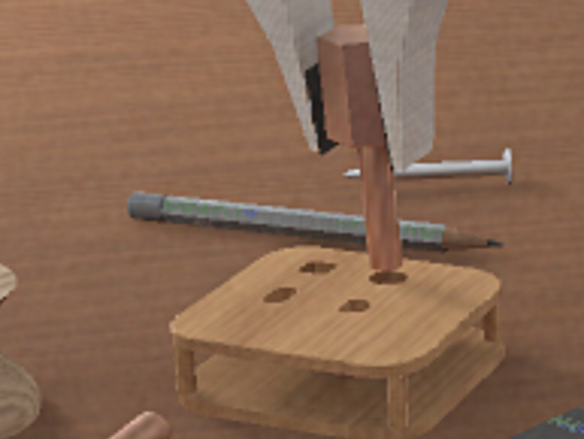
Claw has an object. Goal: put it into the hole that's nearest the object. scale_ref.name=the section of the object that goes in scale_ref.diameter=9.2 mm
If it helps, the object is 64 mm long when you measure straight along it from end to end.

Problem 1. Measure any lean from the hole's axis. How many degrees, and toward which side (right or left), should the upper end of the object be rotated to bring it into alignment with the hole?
2° to the right

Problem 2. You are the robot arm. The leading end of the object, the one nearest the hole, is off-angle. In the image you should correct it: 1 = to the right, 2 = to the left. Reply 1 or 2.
2
